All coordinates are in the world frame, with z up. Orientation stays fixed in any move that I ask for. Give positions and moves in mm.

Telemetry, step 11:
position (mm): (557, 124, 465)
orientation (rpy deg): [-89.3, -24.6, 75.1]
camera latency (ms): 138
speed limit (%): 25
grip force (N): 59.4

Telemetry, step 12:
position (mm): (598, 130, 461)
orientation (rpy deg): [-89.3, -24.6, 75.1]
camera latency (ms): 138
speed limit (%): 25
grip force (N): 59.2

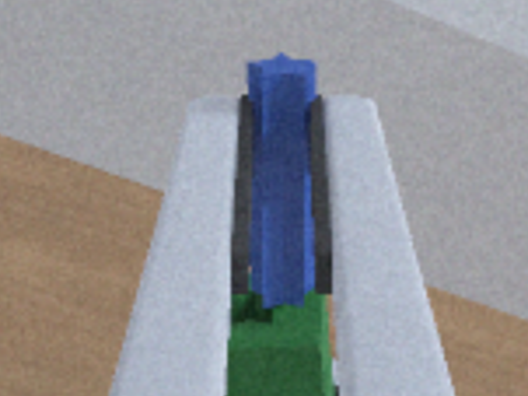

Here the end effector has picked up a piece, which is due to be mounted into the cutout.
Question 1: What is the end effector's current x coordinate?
598 mm
